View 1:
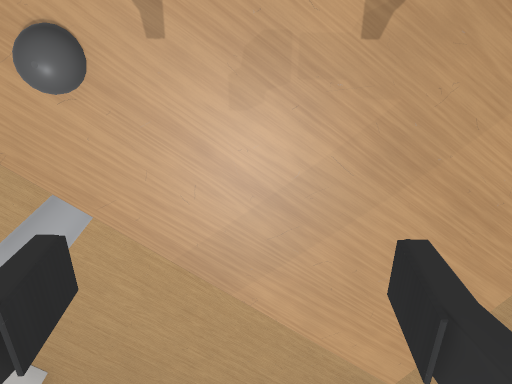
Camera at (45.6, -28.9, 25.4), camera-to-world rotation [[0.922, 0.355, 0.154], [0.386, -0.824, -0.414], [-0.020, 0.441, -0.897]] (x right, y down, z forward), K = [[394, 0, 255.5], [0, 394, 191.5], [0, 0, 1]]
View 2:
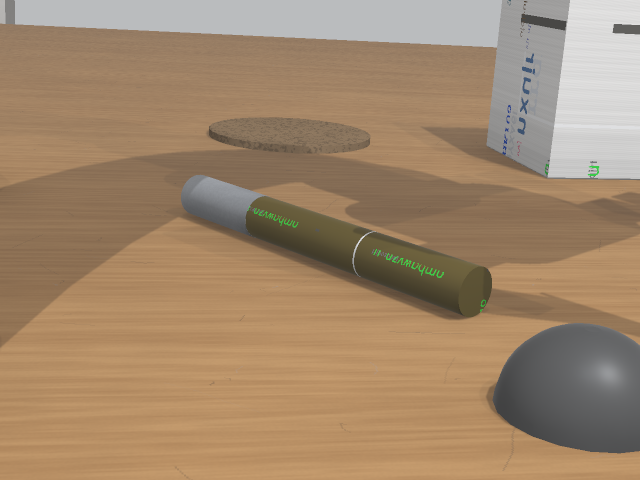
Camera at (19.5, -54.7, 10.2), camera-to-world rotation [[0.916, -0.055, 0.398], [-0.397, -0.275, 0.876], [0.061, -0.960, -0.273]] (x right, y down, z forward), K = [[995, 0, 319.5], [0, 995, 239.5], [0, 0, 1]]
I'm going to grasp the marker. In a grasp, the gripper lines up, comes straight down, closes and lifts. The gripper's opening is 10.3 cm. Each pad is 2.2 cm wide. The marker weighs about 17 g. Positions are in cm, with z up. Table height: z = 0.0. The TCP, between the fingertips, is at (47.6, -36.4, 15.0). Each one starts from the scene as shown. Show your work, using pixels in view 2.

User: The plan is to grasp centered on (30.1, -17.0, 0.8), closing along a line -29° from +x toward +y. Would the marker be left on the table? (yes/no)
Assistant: Open fingertips: (48, 181) and (301, 202)
Their height above the table: 0.8 cm
Way in: clear.
The fingers overlap it by 0.8 cm from their tips.
They only catch its edge, so the first finger pushes it aside.
Answer: yes

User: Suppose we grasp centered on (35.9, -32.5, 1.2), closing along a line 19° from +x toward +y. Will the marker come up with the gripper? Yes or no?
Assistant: Open fingertips: (394, 334) and (616, 268)
Their height above the table: 1.2 cm
Way in: clear.
Between the pads: nothing. They close 0.7 cm to the side of it.
Answer: No

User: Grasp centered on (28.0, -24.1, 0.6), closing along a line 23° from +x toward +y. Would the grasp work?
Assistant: Open fingertips: (27, 278) and (281, 226)
Their height above the table: 0.6 cm
Way in: a finger hits the marker at (263, 196).
Answer: No

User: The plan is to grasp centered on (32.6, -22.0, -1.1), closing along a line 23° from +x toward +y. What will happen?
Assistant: Open fingertips: (162, 299) and (365, 249)
Their height above the table: -1.1 cm
Way in: a finger hits the table at (349, 217).
Answer: A finger hits the table on the way in.

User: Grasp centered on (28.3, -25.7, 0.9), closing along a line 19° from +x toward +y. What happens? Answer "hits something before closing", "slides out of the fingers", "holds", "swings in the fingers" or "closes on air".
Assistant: Open fingertips: (42, 283) and (313, 233)
Their height above the table: 0.9 cm
Way in: a finger hits the marker at (335, 221).
Answer: hits something before closing
